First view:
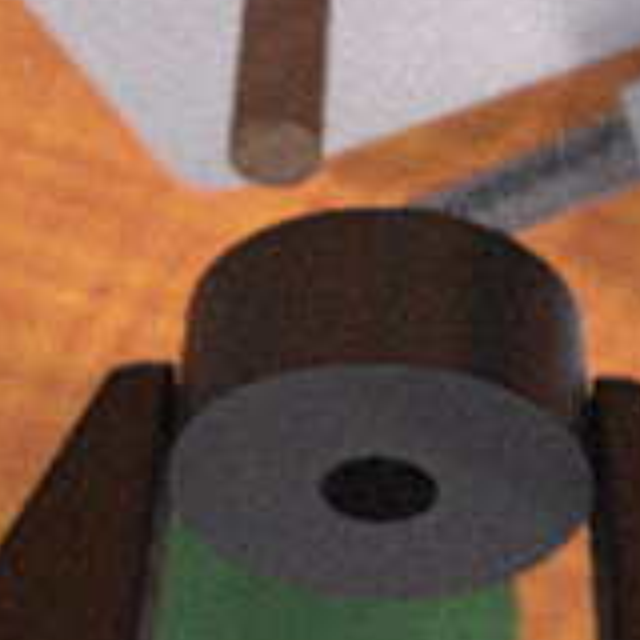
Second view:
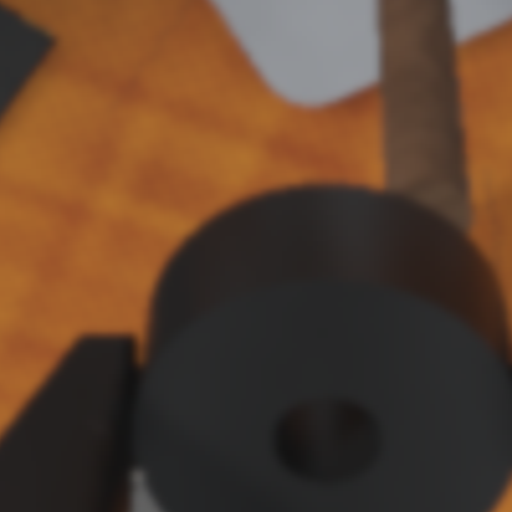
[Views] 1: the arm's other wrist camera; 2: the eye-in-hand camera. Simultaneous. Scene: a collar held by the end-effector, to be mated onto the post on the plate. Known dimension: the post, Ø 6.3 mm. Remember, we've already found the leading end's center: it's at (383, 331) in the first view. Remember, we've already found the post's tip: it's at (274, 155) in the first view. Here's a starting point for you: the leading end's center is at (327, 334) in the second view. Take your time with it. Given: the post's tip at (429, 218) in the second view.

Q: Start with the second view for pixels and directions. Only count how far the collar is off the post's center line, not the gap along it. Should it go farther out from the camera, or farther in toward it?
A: Farther out from the camera, 0.8 mm.
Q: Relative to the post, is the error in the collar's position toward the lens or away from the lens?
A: Toward the lens
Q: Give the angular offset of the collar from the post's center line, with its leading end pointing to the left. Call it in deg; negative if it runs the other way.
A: 0
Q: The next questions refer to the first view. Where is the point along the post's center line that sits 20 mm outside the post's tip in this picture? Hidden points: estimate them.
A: (255, 407)
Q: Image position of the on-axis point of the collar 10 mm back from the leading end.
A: (379, 475)
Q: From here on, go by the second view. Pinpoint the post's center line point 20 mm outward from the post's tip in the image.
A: (442, 401)
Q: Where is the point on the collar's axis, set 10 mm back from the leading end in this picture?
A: (327, 430)
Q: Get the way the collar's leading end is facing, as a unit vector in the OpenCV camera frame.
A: [0.00, -0.56, 0.83]
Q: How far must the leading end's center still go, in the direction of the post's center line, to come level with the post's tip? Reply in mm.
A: 13.8 mm
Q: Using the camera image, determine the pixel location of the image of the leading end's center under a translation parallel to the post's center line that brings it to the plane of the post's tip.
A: (327, 213)
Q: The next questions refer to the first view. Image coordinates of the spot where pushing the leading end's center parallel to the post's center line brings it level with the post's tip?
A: (386, 163)
